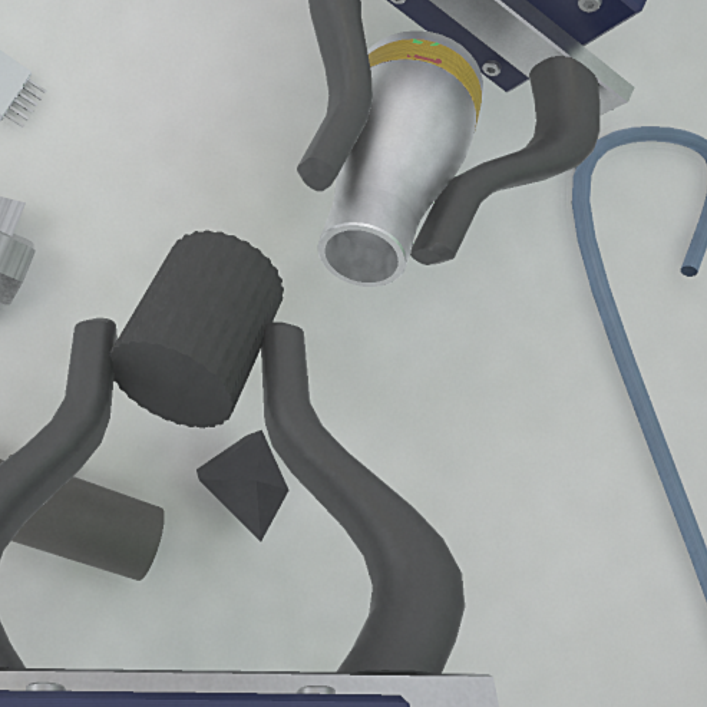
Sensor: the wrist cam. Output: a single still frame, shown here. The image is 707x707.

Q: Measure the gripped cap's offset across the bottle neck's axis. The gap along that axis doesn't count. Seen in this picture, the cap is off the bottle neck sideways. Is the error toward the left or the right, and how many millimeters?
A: Toward the left, 25.7 mm

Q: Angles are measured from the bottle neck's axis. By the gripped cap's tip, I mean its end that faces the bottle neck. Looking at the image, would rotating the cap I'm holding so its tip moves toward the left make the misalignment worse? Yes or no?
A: No

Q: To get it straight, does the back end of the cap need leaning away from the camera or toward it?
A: Away from the camera

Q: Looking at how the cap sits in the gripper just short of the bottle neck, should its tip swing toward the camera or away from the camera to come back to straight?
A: Its tip should swing 2° toward the camera.

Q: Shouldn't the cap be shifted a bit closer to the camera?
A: No

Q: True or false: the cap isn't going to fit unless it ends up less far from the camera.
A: False

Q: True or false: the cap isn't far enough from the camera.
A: True
